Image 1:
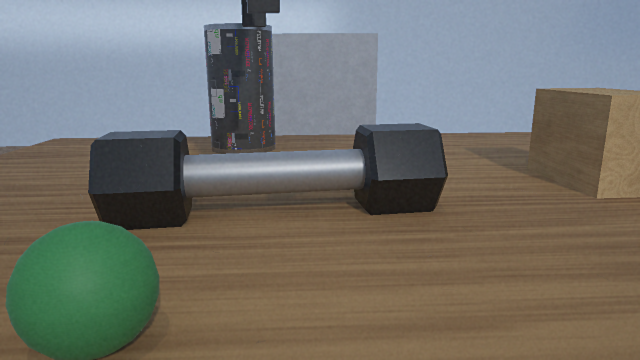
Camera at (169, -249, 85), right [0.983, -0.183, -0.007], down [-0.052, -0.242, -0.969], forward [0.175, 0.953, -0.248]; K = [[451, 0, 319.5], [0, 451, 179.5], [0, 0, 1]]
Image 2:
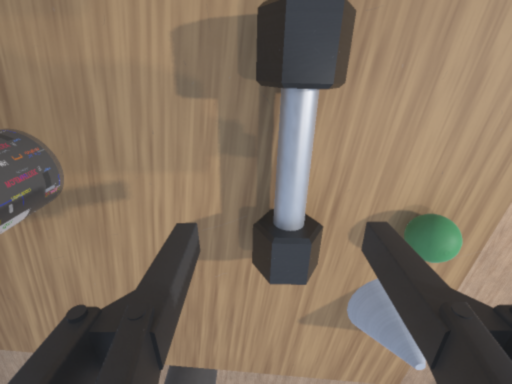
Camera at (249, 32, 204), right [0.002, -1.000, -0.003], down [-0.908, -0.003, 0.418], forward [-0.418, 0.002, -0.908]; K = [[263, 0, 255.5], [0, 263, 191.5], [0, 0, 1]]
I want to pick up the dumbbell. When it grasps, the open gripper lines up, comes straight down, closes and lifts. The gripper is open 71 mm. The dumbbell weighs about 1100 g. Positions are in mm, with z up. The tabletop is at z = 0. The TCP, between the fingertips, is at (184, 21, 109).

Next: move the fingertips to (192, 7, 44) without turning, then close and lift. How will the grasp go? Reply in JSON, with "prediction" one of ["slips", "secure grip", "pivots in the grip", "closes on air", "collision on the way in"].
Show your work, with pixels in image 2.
Open fingertips: (239, 169) and (349, 168)
Their height above the table: 44 mm
Way in: clear.
Between the pads: nothing. They close 7 mm short of it.
Answer: {"prediction": "closes on air"}
